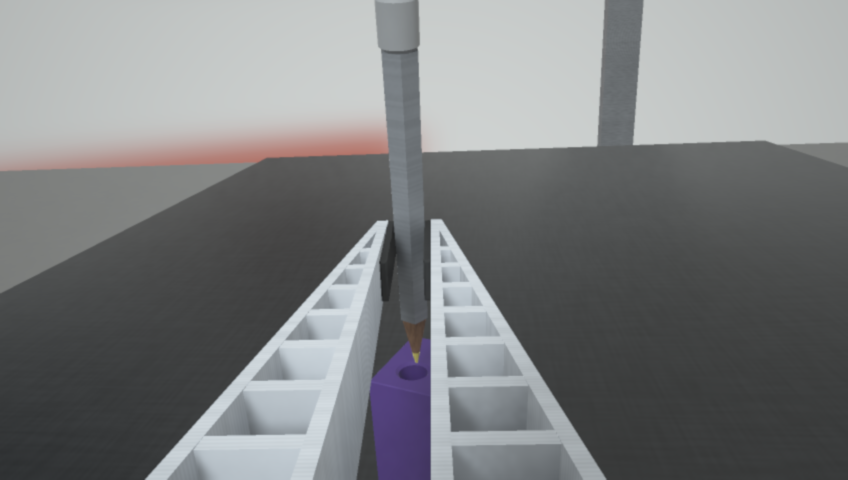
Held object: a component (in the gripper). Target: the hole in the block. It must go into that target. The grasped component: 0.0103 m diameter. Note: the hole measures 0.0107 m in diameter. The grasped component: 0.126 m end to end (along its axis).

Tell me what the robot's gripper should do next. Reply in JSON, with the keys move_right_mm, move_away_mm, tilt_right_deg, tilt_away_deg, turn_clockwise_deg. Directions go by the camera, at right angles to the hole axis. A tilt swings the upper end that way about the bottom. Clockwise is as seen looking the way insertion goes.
{"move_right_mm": -1.5, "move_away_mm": -0.2, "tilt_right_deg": 0, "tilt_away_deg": 17, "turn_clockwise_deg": 0}
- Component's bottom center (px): (416, 361)
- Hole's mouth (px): (412, 370)
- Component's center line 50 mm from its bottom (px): (410, 254)
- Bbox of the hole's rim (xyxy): [398, 362, 427, 378]
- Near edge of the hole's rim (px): (413, 378)
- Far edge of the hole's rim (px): (412, 362)
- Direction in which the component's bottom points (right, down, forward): [0.03, 0.80, 0.60]
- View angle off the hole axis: 57.7 deg
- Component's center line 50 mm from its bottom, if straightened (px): (408, 232)
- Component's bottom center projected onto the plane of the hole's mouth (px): (417, 369)
